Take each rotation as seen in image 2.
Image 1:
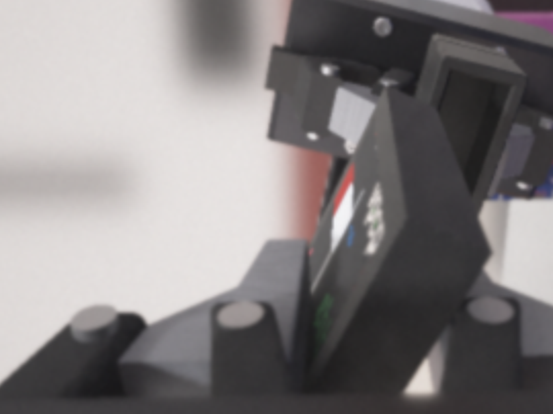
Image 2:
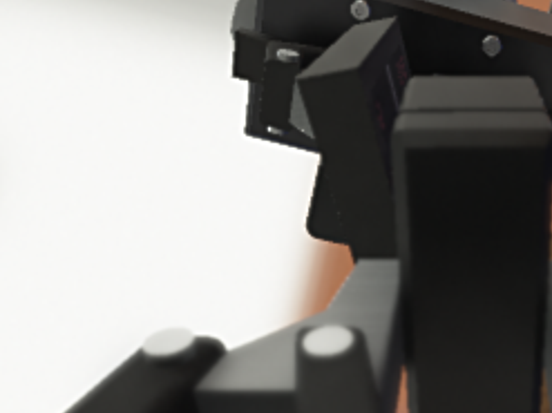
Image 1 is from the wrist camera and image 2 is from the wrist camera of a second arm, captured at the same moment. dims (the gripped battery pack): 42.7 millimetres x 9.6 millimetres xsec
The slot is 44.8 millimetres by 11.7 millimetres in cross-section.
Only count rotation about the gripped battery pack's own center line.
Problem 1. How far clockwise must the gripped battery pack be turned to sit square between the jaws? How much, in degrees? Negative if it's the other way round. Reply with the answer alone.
26

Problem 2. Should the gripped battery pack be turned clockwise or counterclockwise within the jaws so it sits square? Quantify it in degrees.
clockwise, 26°
